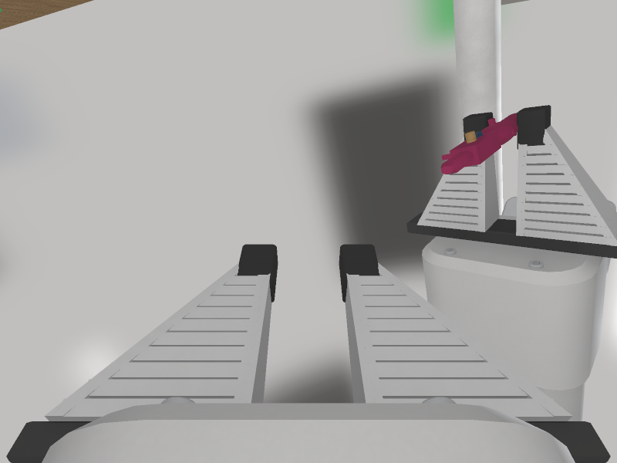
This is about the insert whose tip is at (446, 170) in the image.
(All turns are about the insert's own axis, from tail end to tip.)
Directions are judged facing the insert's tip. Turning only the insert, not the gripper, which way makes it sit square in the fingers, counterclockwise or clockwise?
clockwise
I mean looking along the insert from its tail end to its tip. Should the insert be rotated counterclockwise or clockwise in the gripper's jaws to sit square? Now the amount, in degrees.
counterclockwise, 10°
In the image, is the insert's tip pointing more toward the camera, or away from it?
toward
